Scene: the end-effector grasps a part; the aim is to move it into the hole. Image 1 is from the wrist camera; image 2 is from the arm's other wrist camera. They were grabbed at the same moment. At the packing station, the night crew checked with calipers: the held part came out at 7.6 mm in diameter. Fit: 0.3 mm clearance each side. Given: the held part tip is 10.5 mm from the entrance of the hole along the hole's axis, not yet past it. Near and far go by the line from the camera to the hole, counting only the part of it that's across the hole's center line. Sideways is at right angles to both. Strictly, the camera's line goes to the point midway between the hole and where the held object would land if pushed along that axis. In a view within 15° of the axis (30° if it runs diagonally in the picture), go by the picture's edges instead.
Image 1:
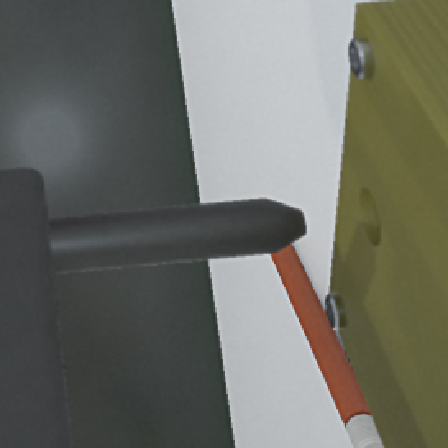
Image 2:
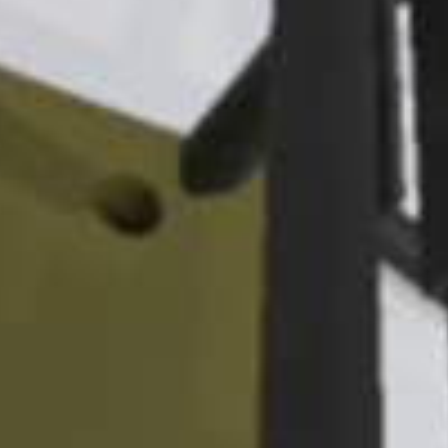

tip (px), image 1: (302, 222)
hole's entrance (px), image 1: (370, 216)
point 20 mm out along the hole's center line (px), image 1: (230, 228)
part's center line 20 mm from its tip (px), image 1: (161, 235)
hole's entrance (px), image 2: (127, 203)
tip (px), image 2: (194, 183)
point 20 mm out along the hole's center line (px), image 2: (210, 105)
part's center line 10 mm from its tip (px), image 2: (238, 133)
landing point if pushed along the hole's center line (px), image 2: (151, 232)
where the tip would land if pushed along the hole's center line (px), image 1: (378, 215)

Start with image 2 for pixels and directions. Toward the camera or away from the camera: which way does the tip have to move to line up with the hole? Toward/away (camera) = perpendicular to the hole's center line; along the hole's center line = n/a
away

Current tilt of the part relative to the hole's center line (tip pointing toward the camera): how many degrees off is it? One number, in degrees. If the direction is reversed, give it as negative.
-1

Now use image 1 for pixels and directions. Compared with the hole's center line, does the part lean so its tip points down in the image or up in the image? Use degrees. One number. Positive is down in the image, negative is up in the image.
-1

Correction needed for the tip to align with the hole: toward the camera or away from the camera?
away
